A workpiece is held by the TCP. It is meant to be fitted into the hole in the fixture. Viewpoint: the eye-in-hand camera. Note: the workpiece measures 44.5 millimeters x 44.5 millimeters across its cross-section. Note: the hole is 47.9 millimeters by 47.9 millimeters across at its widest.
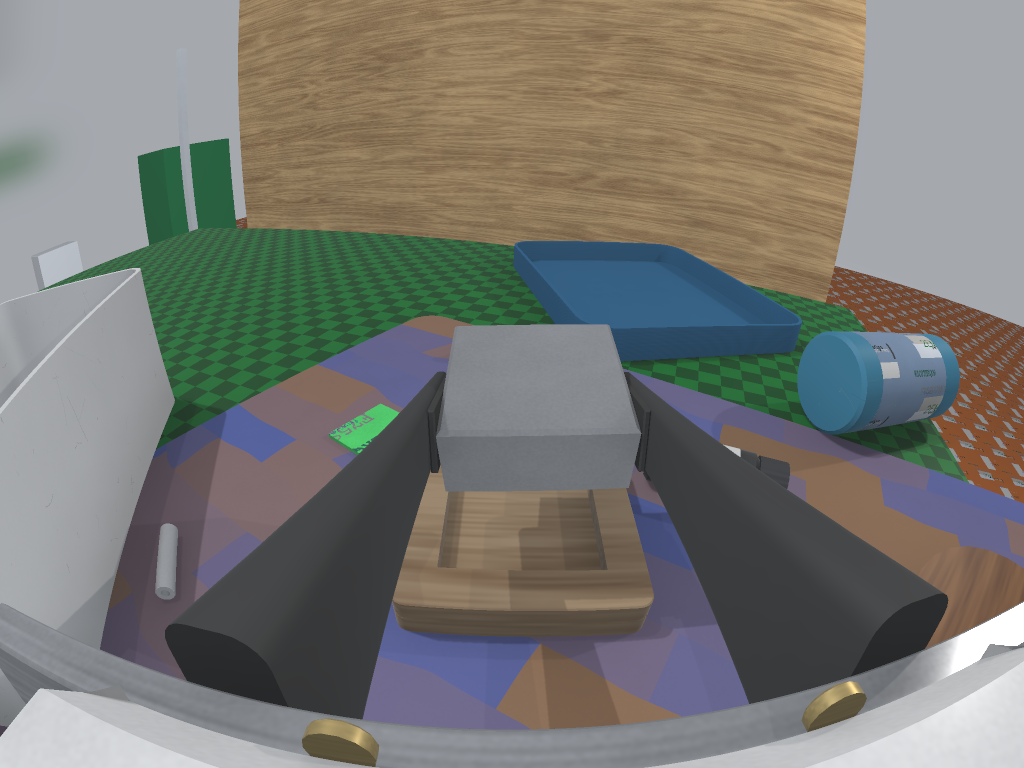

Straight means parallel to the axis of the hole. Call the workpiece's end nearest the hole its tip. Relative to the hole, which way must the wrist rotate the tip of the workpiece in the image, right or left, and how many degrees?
Left, 2 degrees
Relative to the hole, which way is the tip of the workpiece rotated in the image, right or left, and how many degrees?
Right, 2 degrees
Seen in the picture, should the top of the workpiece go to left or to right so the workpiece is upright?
right
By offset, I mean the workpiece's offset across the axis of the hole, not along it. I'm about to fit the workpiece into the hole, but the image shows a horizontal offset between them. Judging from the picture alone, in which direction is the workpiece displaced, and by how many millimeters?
Right, 2.1 mm.
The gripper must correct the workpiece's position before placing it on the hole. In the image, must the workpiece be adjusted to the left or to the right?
To the left
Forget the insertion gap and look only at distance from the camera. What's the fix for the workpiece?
Move it away from the camera.
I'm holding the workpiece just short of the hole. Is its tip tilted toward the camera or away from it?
Away from the camera.
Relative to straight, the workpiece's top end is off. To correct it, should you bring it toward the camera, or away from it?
away
